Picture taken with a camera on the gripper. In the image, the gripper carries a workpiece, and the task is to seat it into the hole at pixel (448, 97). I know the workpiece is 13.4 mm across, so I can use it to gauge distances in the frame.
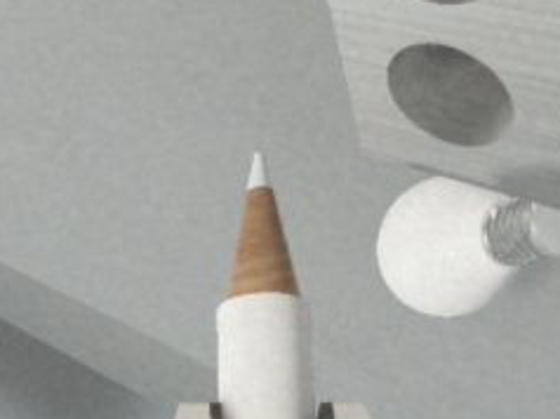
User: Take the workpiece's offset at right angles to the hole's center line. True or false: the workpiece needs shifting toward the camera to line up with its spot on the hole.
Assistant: True
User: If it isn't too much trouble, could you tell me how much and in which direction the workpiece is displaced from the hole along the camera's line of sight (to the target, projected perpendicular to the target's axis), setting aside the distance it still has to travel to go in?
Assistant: 34.0 mm away from the camera
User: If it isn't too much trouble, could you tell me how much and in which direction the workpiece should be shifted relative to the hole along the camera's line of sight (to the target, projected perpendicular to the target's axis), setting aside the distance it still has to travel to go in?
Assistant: 34.0 mm toward the camera
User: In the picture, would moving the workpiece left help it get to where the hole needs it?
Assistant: No
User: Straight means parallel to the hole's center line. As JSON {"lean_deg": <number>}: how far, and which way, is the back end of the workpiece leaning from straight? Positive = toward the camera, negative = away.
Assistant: {"lean_deg": 7}
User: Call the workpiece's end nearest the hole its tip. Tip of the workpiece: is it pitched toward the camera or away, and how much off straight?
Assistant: Away, 7°
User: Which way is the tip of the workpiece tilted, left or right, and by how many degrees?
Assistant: Left, 33 degrees
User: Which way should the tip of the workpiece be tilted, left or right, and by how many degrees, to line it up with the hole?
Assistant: Right, 33 degrees
